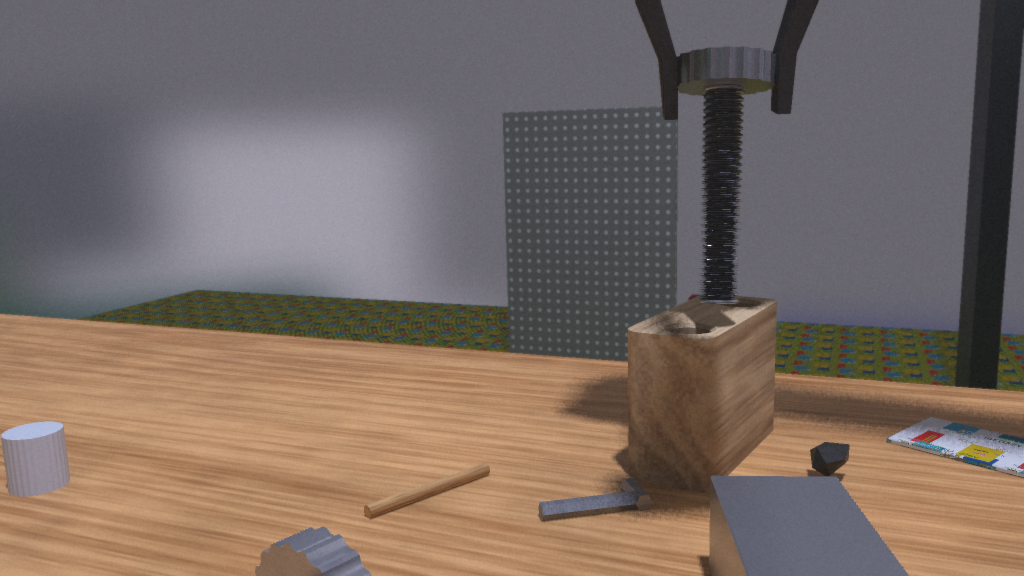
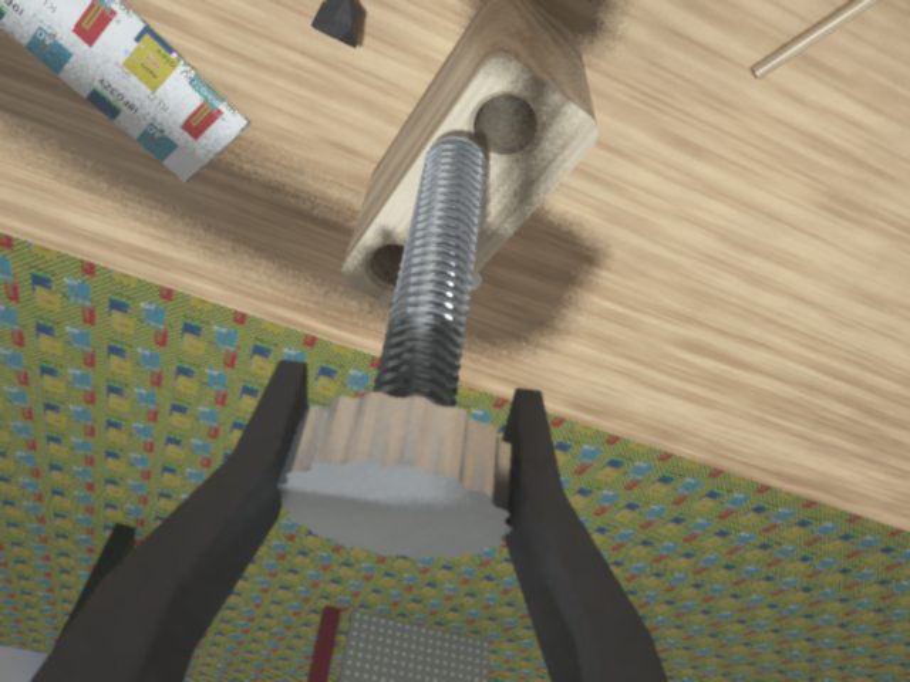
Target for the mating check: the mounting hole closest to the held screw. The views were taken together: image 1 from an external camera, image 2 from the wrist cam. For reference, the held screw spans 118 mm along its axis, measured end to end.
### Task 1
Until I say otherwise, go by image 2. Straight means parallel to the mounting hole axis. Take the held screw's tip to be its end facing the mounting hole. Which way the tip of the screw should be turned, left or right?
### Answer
It should be turned to the left.

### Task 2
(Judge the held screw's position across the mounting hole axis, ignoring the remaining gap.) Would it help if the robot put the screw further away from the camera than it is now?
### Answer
No

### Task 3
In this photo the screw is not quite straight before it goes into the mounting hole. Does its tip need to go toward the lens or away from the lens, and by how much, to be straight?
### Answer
Away from the lens, 8°

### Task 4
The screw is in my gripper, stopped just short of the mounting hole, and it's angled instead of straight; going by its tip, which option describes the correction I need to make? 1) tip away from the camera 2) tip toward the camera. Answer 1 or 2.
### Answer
1

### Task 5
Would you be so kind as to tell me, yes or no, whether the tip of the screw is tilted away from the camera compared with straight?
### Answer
No

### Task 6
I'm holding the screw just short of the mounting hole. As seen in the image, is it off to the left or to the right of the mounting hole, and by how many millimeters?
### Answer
To the left, 14.7 mm

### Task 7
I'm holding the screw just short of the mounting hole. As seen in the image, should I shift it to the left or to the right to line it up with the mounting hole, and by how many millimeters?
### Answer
To the right, 14.7 mm

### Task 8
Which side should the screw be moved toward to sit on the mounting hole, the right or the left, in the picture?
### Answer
right
